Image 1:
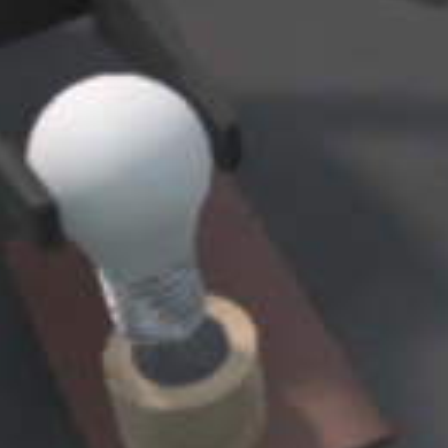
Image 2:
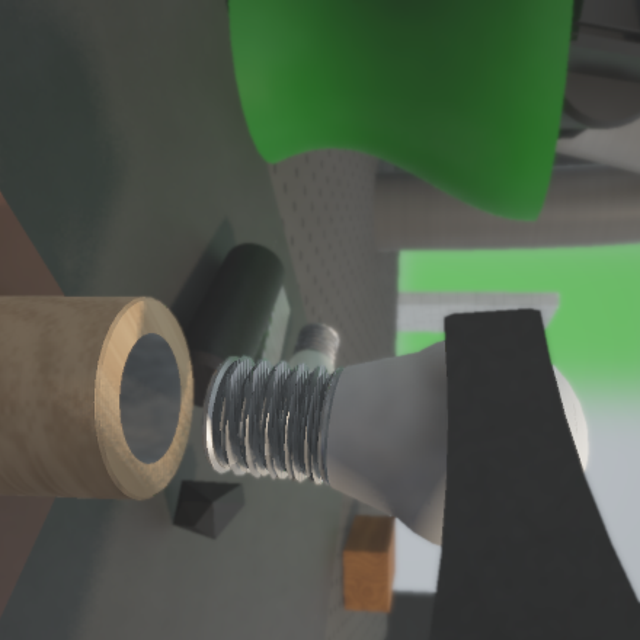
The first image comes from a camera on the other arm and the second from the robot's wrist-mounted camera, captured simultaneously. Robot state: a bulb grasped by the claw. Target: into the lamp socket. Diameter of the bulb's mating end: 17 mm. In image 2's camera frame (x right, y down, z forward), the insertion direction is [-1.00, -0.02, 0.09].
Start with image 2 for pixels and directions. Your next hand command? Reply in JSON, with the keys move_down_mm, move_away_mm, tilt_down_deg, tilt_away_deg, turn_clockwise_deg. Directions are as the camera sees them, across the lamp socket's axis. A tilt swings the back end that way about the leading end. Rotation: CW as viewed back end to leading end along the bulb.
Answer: {"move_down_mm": -1.9, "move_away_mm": -1.2, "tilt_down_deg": -5, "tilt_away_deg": 2, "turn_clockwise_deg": 0}
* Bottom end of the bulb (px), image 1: (161, 314)
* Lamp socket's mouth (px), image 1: (180, 347)
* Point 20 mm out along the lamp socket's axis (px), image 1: (167, 276)
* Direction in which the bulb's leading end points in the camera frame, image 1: [0.03, 0.76, 0.65]
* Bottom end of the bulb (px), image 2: (224, 413)
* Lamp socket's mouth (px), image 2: (153, 398)
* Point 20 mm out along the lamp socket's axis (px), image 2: (292, 401)
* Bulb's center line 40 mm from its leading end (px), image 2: (508, 446)
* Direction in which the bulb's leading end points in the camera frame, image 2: [-0.99, -0.11, 0.12]
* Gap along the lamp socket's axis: 10.0 mm
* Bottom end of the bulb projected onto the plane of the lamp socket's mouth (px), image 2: (156, 411)
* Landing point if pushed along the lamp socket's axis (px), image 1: (168, 349)
